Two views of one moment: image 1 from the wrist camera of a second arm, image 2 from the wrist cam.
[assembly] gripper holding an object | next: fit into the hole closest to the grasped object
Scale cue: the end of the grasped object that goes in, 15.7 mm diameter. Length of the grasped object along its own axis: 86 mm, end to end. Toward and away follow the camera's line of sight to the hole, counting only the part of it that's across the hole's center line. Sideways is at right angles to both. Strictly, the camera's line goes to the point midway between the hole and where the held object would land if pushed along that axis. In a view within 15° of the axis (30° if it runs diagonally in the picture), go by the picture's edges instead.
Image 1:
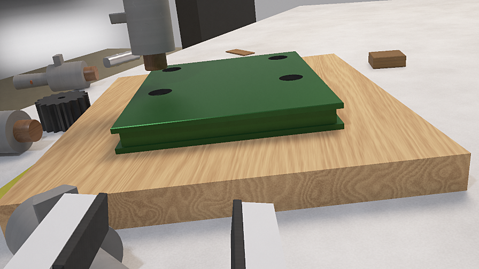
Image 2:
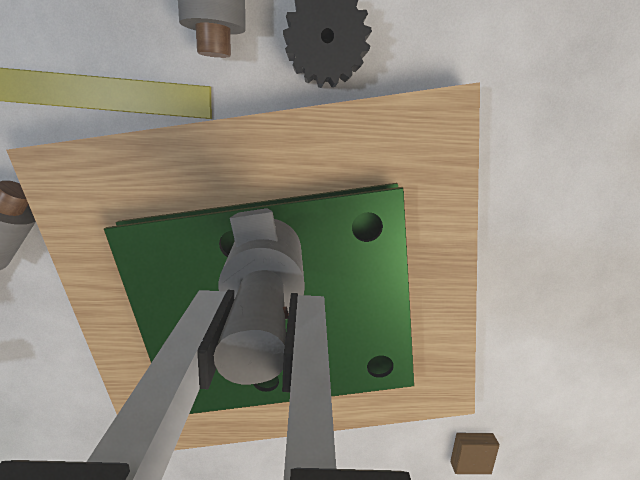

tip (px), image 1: (156, 69)
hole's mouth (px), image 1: (160, 92)
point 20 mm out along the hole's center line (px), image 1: (154, 62)
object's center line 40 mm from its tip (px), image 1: (147, 9)
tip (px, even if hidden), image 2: (269, 241)
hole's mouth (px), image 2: (234, 245)
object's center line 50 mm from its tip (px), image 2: (261, 289)
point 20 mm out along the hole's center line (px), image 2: (225, 259)
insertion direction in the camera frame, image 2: [-0.02, -0.33, 0.94]
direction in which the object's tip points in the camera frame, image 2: [-0.08, -0.33, 0.94]
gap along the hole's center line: 11.6 mm
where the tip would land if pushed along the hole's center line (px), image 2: (271, 233)
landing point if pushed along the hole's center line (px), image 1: (159, 85)
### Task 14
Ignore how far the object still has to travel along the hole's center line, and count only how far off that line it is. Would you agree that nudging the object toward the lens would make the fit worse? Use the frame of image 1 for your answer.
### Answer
No
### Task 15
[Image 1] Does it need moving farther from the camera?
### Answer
No.
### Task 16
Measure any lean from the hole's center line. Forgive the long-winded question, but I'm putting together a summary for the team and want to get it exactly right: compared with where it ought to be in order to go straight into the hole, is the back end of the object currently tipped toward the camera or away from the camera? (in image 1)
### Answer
Away
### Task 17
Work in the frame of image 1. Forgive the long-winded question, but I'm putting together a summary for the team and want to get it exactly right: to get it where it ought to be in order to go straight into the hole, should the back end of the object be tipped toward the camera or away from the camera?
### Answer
Toward
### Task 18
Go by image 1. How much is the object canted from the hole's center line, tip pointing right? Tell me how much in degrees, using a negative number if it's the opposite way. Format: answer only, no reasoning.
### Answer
-1
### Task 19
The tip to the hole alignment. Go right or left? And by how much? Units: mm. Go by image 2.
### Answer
left, 14.5 mm
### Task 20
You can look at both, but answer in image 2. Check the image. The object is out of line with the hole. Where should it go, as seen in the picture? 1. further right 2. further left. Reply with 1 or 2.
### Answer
2
